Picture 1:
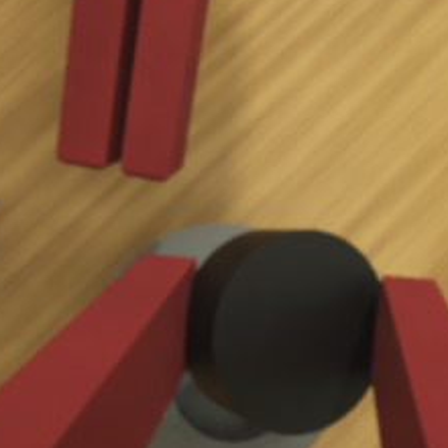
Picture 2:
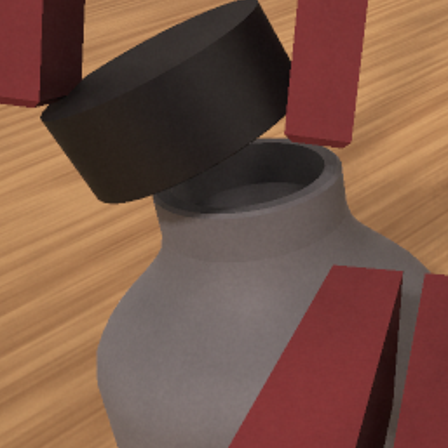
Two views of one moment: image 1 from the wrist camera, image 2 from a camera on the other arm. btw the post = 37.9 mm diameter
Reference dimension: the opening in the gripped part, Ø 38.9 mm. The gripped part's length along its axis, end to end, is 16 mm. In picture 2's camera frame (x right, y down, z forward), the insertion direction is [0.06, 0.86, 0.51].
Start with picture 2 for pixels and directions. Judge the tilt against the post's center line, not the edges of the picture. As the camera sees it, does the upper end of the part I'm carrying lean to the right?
No

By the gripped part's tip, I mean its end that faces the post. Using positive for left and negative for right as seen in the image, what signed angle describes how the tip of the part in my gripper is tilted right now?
-20°

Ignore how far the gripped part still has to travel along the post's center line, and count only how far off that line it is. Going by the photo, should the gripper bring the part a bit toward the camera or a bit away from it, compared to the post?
A bit away from the camera, 13.4 mm.

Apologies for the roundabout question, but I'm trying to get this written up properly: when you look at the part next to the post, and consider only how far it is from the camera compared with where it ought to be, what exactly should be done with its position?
Move it farther from the camera

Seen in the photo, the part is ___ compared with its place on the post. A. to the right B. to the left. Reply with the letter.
B

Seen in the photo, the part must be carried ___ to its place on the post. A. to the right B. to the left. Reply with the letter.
A

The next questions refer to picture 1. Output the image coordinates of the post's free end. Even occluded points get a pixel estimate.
(237, 377)

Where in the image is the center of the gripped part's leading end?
(267, 322)

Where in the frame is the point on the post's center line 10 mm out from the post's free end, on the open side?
(242, 385)

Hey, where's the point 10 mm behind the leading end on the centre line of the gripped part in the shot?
(291, 328)

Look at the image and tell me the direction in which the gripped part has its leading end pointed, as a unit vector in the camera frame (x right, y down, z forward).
[-0.54, -0.05, 0.84]

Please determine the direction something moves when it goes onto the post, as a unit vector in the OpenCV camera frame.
[-0.22, -0.01, 0.98]

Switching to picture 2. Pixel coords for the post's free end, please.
(247, 172)

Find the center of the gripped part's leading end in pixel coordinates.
(201, 138)

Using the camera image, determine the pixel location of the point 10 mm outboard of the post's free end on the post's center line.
(238, 125)

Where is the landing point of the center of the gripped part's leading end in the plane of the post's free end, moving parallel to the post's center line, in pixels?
(215, 206)

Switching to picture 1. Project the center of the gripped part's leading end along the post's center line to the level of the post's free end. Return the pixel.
(259, 317)
